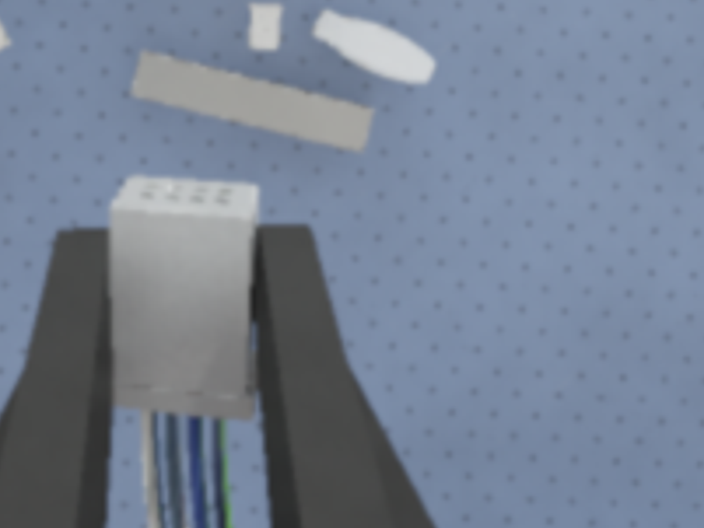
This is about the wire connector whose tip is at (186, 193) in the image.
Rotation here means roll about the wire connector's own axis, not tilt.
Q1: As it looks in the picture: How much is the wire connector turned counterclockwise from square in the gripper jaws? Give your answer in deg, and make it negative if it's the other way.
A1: -9.5
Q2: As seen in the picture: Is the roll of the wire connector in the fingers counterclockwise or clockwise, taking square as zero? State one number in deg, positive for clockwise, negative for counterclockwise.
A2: 9.5
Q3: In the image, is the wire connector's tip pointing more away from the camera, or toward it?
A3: Toward
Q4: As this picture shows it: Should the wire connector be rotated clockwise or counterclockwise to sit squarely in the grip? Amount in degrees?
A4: 9.5° counterclockwise
